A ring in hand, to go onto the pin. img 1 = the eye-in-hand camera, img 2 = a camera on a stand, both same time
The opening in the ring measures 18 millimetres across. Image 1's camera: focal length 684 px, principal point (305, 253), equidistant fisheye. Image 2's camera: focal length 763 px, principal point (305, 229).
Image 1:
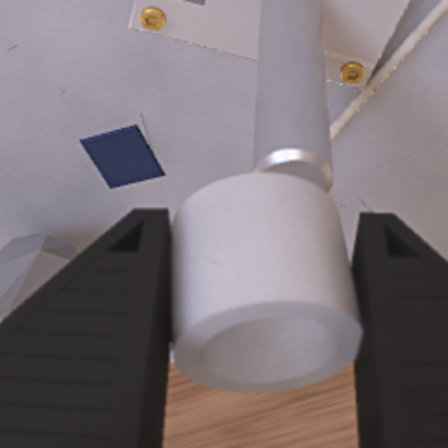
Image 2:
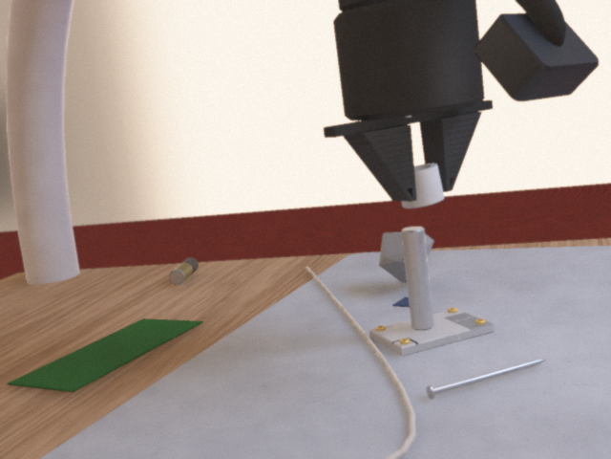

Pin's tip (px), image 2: (412, 228)
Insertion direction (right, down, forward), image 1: [-0.02, -0.77, 0.63]
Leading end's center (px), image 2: (423, 202)
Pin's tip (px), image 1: (292, 184)
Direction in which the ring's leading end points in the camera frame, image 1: [-0.13, -0.80, 0.59]
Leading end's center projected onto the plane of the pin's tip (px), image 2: (425, 226)
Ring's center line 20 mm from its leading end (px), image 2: (416, 169)
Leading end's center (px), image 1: (255, 229)
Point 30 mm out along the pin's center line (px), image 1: (295, 335)

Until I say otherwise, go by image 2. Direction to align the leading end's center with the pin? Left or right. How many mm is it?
Left, 8.1 mm

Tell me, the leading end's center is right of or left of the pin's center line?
Right
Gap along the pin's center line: 15.1 mm
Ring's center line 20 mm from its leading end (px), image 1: (268, 349)
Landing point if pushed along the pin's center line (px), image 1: (258, 160)
